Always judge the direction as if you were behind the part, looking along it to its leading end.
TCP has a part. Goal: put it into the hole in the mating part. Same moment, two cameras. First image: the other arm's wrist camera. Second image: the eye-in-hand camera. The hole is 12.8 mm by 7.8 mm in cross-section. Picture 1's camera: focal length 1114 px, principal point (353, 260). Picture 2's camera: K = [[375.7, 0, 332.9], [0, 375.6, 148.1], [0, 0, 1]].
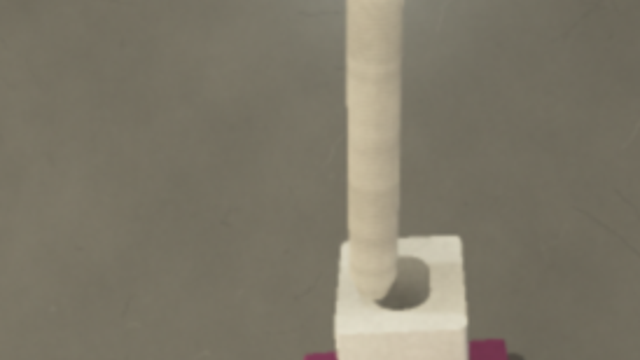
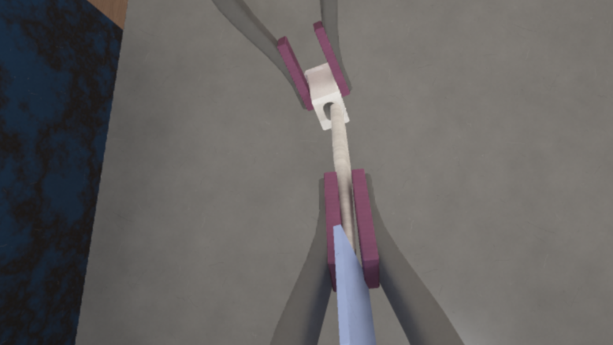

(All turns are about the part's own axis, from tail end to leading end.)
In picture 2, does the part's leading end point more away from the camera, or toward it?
away
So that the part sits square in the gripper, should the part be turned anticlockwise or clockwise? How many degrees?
14° clockwise
